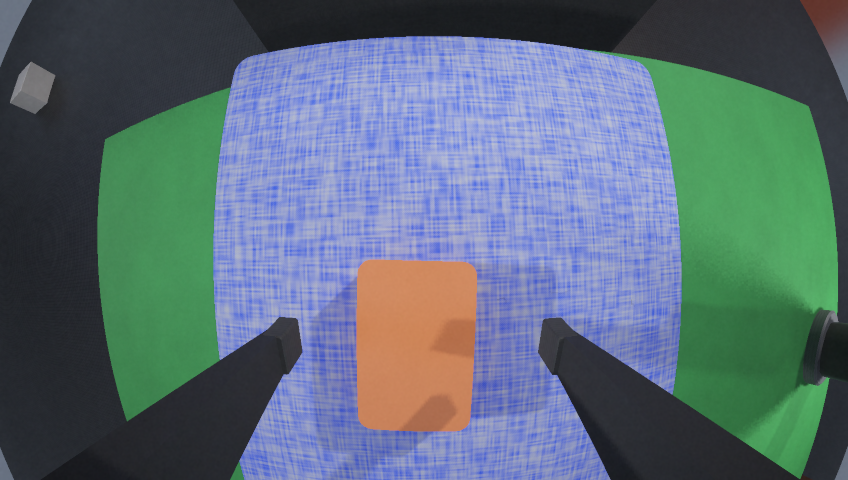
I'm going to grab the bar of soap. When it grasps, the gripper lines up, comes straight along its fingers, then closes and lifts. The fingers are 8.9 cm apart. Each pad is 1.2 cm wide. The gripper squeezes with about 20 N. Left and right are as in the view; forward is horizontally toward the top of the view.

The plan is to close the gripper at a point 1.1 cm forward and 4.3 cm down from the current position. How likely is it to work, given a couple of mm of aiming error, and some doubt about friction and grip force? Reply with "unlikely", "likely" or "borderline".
likely
